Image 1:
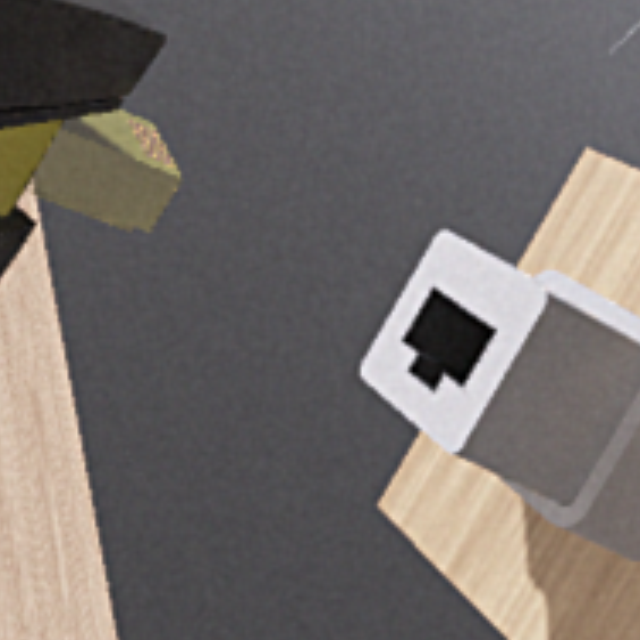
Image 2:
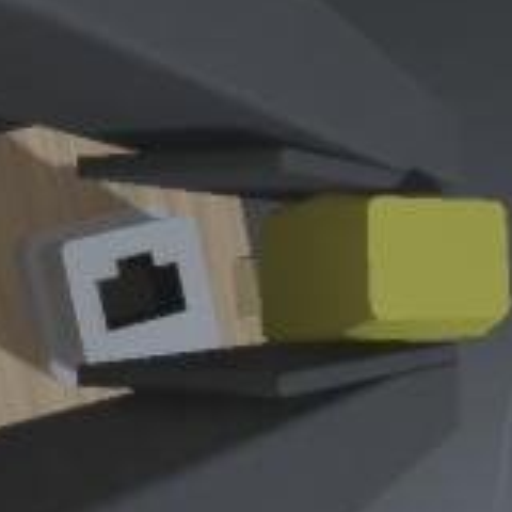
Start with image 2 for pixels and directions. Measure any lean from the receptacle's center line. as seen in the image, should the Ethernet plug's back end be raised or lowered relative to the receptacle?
it should be lowered.
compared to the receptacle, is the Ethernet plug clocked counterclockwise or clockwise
clockwise
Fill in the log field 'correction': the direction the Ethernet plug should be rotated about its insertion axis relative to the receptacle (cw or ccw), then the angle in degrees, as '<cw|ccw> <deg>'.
ccw 13
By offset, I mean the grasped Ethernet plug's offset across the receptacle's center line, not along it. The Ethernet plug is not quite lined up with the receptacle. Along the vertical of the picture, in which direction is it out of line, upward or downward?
Upward
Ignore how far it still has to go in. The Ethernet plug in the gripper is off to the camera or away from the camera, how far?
Away from the camera, 6 mm.
